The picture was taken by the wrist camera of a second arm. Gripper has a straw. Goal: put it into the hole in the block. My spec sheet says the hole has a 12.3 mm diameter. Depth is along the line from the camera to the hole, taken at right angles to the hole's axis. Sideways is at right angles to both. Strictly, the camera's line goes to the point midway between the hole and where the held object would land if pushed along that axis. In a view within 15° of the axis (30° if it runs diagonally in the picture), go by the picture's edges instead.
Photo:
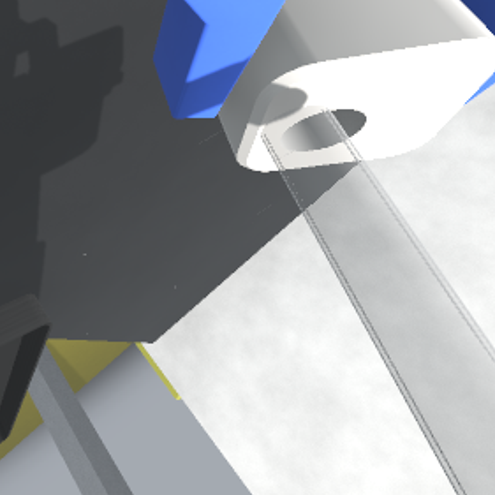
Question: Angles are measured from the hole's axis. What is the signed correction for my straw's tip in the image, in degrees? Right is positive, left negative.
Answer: 3.4°

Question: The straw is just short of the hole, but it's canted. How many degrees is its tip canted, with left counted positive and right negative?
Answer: +3.4°

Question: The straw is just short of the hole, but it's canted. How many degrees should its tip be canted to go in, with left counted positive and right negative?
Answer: -3.4°

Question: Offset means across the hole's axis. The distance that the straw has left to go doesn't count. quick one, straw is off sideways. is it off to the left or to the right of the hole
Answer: to the left

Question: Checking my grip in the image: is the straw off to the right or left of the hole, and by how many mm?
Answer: Left, 2.8 mm

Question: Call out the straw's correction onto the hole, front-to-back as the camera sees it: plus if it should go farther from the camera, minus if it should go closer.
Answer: +12.6 mm

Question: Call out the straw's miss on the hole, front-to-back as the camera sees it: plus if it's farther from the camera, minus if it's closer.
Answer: -12.6 mm
